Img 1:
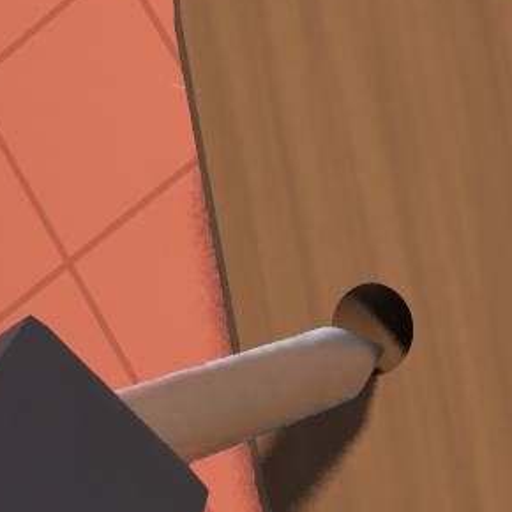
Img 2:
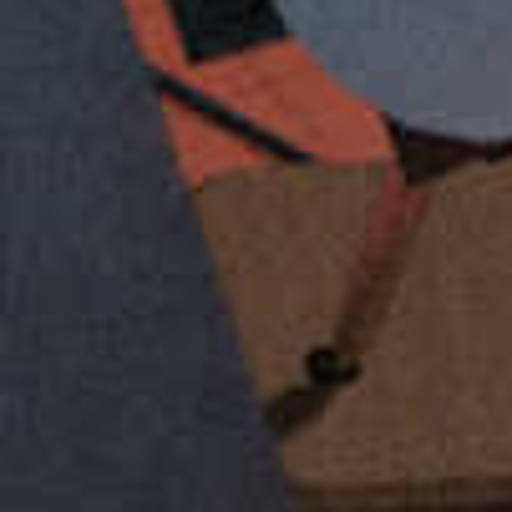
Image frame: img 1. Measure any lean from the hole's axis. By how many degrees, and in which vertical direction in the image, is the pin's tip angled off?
7° up
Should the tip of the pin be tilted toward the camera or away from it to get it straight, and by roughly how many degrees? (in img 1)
Toward the camera, 7°
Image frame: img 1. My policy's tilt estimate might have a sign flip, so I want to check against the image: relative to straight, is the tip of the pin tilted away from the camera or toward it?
The tip is tilted away from the camera.
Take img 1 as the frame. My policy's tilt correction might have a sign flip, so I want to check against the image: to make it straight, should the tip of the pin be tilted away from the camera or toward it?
The tip should be tilted toward the camera.
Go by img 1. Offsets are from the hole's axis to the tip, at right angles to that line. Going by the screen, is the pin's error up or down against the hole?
The error is down on the screen.
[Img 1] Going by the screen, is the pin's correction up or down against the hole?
The correction is up on the screen.
